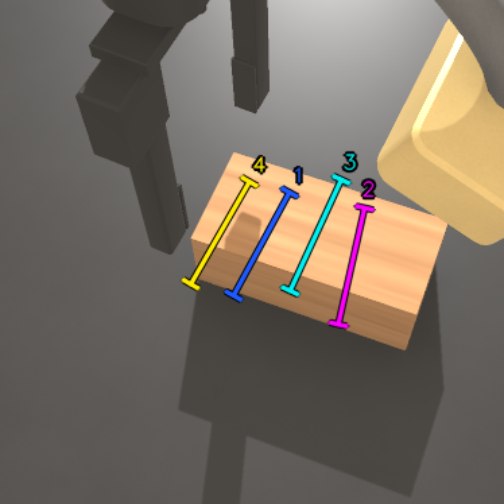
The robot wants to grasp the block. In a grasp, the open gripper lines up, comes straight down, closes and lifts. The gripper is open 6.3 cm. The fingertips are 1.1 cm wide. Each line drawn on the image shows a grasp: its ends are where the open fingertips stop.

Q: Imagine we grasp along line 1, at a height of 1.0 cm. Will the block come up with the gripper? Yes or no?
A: Yes
